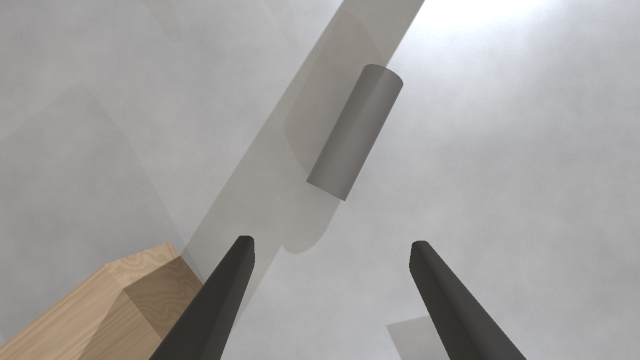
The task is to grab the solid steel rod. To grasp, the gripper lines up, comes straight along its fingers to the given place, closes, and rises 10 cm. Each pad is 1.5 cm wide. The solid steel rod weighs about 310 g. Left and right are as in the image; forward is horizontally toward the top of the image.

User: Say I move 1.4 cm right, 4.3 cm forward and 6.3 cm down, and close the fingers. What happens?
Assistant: It's held firmly, and lifts cleanly.

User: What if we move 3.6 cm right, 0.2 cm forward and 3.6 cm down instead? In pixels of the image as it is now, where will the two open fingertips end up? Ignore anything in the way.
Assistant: (338, 232) and (457, 235)
